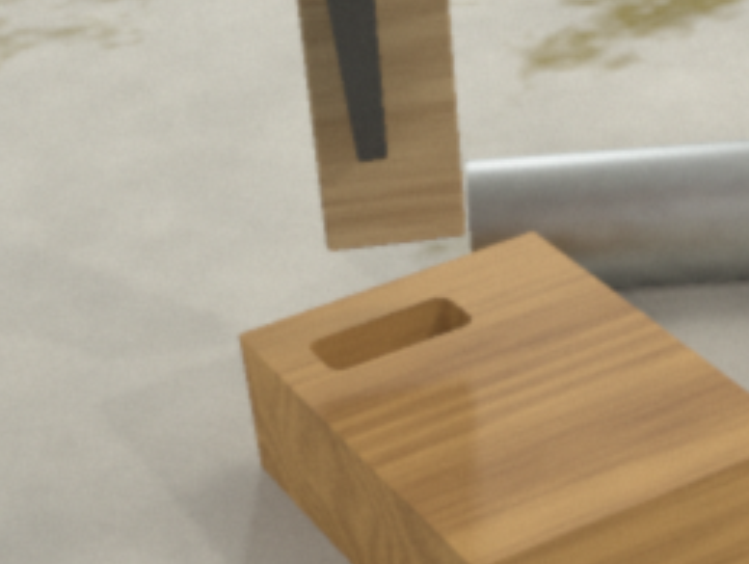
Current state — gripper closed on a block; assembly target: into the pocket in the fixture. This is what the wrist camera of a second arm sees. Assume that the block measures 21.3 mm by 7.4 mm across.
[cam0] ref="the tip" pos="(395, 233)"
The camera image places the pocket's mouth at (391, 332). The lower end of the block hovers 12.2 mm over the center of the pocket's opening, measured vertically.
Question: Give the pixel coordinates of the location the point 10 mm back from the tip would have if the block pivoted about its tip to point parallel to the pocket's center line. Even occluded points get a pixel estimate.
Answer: (388, 174)
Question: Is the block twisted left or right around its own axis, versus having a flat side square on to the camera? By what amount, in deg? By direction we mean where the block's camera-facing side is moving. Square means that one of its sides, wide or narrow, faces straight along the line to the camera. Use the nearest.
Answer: 2.5 deg right
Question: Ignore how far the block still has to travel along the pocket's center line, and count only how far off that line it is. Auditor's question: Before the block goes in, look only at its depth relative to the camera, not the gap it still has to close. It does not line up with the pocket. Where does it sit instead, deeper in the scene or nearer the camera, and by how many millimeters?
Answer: Deeper in the scene, 8.3 mm
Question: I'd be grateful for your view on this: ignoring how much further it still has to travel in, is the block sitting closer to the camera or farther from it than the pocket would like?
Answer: farther
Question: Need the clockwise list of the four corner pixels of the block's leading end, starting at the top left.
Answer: (328, 231), (458, 216), (462, 236), (331, 251)
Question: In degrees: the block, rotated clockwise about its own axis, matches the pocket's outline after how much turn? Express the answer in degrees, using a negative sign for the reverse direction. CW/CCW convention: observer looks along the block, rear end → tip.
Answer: -22.6
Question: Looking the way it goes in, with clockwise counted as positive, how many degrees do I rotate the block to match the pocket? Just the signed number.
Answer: -22.6
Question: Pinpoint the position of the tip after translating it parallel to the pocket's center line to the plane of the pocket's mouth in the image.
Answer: (403, 304)
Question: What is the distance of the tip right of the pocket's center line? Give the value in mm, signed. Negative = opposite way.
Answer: +2.5
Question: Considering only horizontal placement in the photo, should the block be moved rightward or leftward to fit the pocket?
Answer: It should be moved leftward.
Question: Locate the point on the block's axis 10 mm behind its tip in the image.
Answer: (389, 175)
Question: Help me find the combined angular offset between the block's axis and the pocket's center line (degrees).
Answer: 2.4
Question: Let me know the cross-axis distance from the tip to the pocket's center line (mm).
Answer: 8.7
